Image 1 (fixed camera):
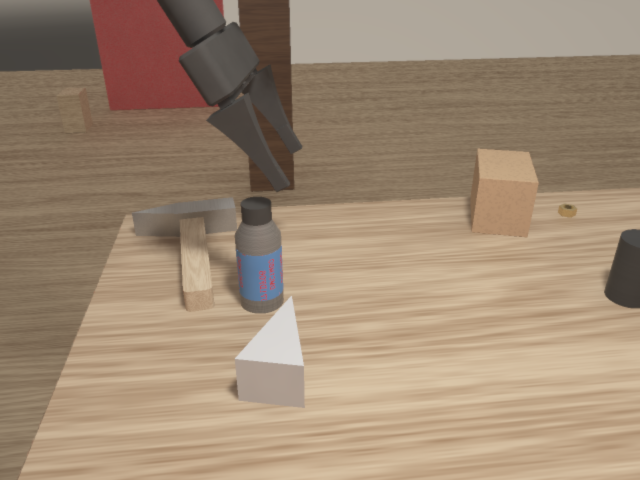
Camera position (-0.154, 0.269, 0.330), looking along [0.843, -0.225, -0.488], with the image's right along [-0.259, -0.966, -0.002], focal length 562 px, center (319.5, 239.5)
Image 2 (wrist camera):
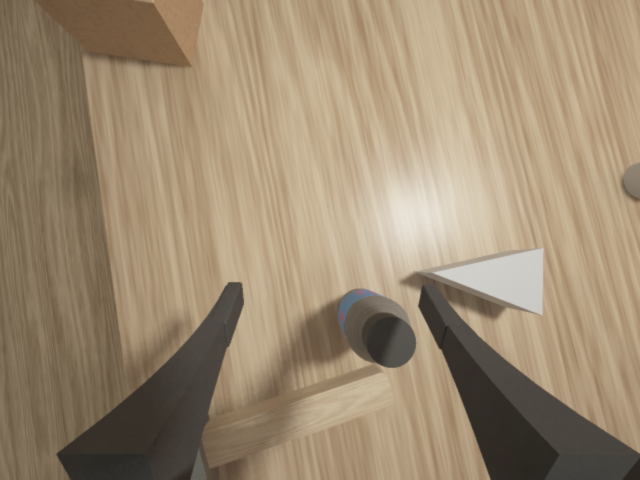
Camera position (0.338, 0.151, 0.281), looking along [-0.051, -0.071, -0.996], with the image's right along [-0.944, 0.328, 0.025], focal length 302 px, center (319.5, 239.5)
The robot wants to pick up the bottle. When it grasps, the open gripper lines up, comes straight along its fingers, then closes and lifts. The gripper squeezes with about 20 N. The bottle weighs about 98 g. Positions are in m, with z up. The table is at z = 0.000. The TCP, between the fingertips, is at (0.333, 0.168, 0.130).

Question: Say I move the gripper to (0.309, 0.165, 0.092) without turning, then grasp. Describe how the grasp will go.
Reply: The fingers miss it, and close on air.
